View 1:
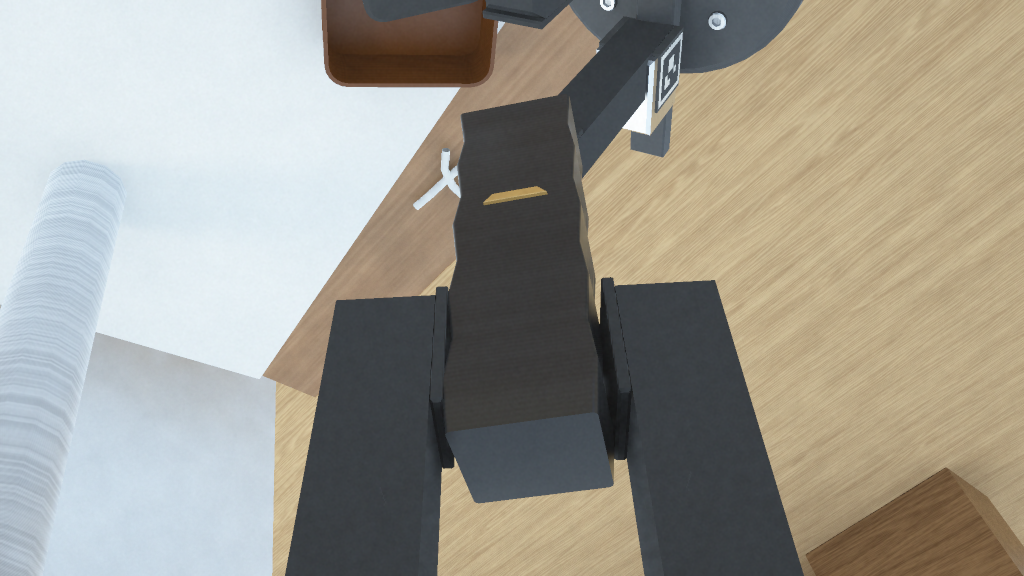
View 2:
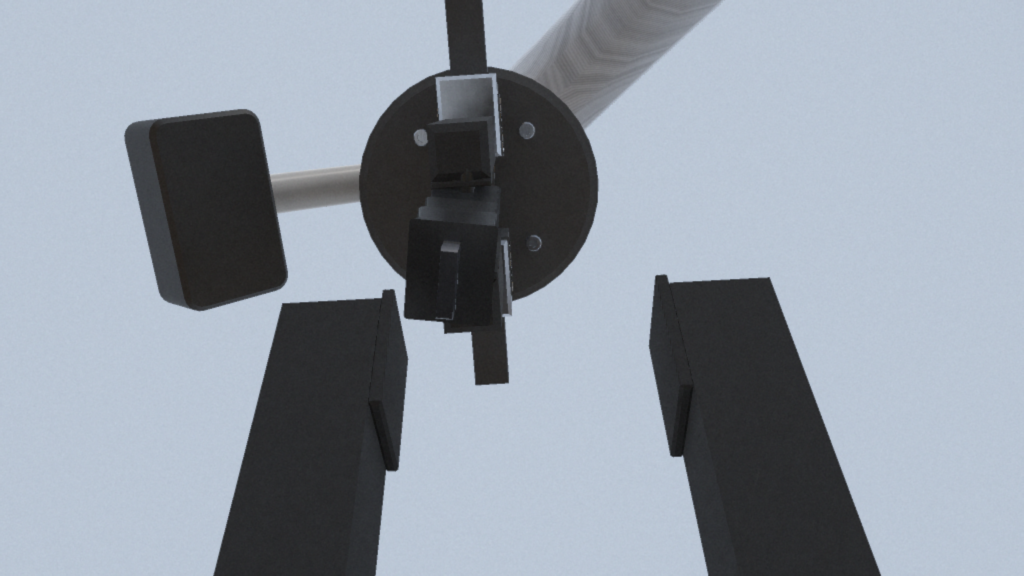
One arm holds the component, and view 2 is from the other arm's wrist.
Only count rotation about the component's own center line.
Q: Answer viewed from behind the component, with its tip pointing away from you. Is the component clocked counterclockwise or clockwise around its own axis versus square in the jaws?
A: Counterclockwise
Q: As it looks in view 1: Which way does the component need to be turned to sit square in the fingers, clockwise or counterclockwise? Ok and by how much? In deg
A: Clockwise, 9 degrees
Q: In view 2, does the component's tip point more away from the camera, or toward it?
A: Toward
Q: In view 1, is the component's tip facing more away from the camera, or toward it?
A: Away
